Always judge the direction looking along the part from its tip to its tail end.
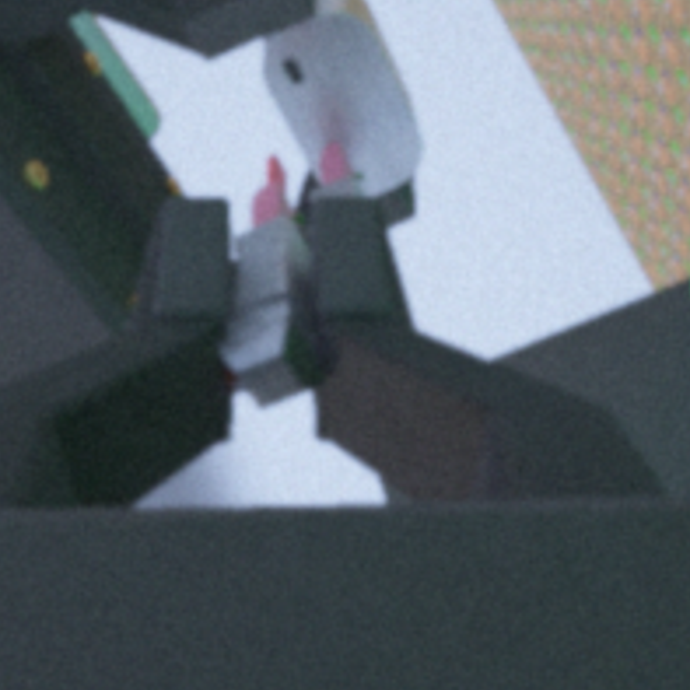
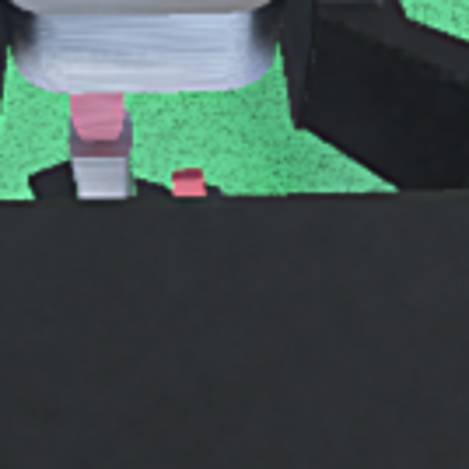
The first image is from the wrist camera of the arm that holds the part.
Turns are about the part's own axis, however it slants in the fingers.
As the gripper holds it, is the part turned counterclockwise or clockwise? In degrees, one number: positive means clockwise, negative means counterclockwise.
26
